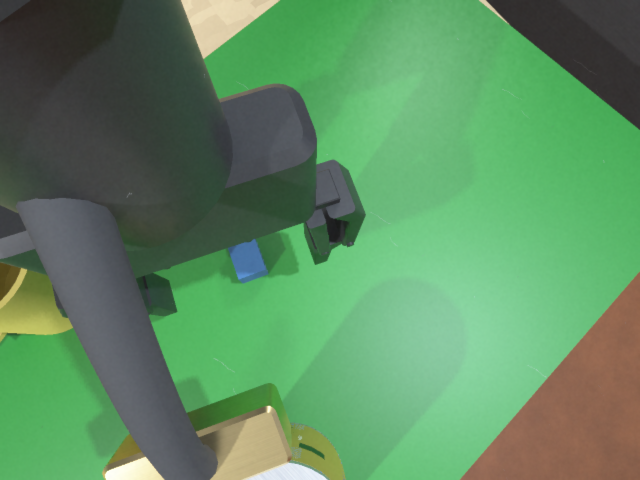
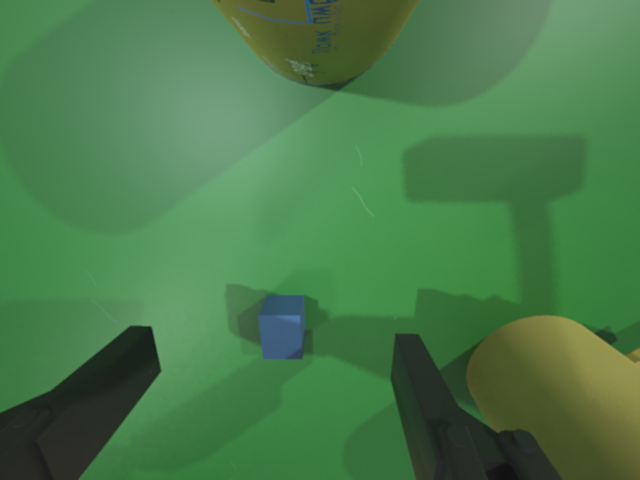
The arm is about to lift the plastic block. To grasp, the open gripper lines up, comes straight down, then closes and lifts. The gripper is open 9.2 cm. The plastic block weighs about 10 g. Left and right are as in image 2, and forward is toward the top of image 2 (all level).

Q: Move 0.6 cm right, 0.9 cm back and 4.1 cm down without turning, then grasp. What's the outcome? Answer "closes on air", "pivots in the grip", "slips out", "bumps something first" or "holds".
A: holds
